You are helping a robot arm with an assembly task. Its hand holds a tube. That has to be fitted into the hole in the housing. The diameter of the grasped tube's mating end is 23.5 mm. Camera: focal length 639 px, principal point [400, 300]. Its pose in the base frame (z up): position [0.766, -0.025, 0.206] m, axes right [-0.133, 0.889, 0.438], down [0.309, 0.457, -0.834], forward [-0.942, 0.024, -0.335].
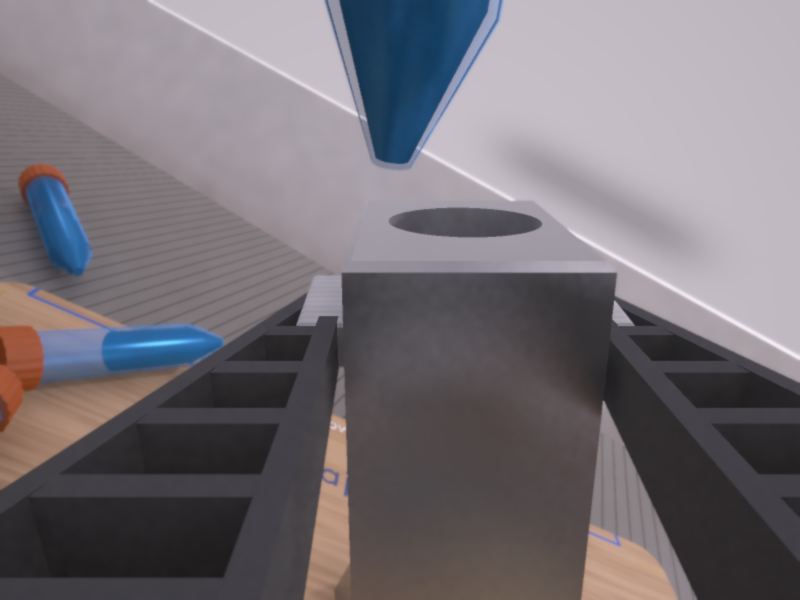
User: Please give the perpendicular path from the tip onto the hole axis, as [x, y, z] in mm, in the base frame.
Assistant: [-7.5, 9.6, 4.7]
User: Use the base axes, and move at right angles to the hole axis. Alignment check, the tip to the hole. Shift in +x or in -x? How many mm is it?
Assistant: -x, 7.5 mm
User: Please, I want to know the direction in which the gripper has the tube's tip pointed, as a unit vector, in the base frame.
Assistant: [-0.13, 0.30, -0.95]
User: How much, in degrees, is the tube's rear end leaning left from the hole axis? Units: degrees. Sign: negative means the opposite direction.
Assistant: -8
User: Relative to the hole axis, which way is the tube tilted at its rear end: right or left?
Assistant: right
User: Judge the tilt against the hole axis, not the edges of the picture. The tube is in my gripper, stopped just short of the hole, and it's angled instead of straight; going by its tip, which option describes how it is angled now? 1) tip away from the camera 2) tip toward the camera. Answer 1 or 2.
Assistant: 1
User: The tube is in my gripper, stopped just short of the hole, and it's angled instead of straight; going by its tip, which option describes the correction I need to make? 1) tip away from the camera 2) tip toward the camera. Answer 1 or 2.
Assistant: 2
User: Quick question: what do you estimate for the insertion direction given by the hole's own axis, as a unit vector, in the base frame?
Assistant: [0.00, 0.44, -0.90]
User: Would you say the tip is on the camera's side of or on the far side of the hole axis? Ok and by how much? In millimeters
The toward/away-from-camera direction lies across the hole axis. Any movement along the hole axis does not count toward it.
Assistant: camera's side, 6.5 mm
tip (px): [391, 164]
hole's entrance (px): [464, 220]
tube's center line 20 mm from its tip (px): [410, 17]
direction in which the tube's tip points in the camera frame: [-0.13, 0.88, 0.45]
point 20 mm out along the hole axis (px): [468, 89]
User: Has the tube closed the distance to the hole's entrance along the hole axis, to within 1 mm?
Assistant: no
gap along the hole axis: 9.6 mm
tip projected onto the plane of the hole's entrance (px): [391, 228]
